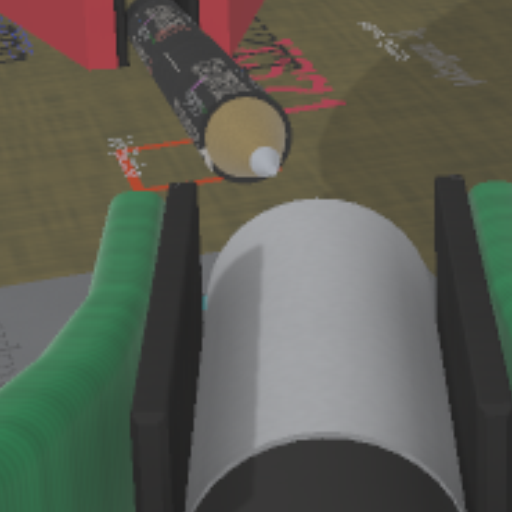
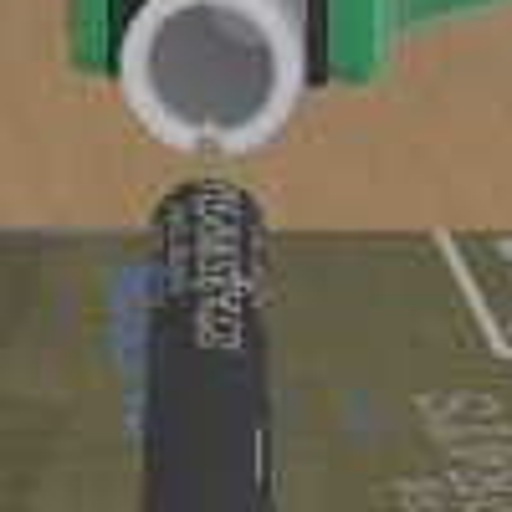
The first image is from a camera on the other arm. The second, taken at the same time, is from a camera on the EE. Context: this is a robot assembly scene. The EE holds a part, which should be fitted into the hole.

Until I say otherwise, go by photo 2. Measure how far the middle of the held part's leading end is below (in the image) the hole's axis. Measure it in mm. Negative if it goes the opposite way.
-1.4
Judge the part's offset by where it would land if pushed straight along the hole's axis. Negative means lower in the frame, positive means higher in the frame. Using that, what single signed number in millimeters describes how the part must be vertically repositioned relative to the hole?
-1.4 mm
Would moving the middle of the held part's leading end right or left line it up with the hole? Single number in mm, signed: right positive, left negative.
-3.9
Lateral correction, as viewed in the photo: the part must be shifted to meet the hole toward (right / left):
Left
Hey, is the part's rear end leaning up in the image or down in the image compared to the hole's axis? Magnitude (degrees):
11 degrees down
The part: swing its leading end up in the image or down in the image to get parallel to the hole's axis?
down
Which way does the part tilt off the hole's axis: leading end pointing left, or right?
left
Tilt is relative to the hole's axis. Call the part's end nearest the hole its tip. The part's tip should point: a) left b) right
b
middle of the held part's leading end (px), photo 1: (272, 170)
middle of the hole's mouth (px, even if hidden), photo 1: (319, 300)
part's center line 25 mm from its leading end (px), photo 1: (238, 129)
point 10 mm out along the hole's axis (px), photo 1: (317, 249)
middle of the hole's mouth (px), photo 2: (208, 70)
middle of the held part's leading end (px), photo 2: (208, 124)
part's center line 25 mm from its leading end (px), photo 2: (207, 262)
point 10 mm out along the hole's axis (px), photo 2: (191, 97)
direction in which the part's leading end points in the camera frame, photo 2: [0.00, -0.50, 0.87]
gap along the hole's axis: 24.5 mm
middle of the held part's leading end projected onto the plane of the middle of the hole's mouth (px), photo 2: (248, 57)
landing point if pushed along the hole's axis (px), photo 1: (268, 285)
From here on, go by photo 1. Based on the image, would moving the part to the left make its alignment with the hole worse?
Yes
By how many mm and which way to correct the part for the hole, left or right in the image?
4.0 mm right
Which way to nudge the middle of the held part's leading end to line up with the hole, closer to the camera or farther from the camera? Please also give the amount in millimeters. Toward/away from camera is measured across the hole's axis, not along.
1.3 mm farther
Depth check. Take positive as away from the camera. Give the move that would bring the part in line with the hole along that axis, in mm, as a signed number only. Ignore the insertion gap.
+1.3
